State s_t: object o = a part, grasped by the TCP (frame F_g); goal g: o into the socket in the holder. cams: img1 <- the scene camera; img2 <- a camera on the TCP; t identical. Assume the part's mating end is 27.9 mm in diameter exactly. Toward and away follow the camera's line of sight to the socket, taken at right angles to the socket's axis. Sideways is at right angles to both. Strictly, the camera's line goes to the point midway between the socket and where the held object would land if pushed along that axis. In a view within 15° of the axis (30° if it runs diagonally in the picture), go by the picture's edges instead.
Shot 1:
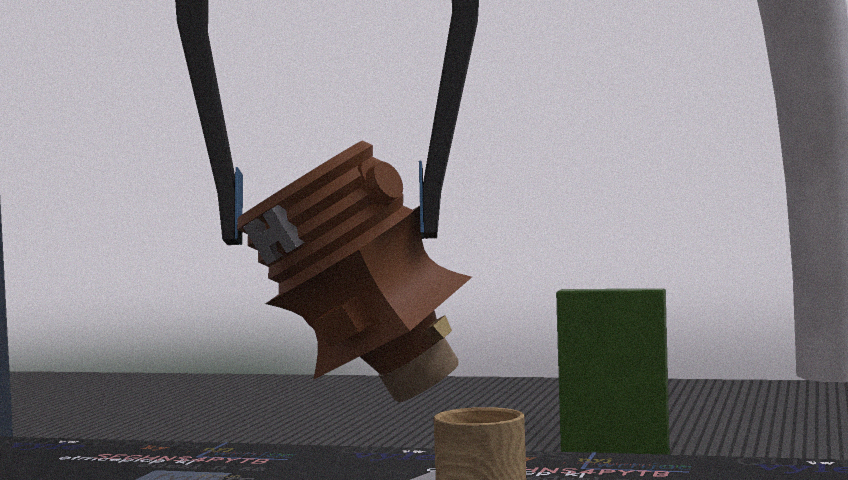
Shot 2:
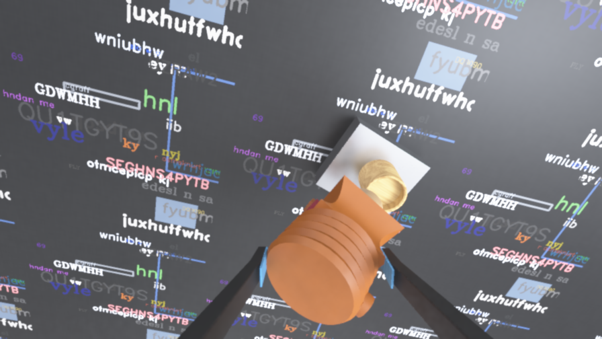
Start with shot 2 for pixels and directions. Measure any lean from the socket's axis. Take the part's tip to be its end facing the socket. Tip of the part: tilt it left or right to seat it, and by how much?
Left by 28°
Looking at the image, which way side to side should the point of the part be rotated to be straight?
Left
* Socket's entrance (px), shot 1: (478, 415)
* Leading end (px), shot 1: (427, 382)
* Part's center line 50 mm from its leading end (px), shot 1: (355, 267)
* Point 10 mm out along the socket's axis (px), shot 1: (477, 388)
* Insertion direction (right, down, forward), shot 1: [0.04, 1.00, 0.06]
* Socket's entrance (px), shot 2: (385, 195)
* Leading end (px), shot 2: (365, 204)
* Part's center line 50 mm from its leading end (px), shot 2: (336, 243)
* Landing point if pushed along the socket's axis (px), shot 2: (362, 195)
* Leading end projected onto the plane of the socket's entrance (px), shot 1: (429, 417)
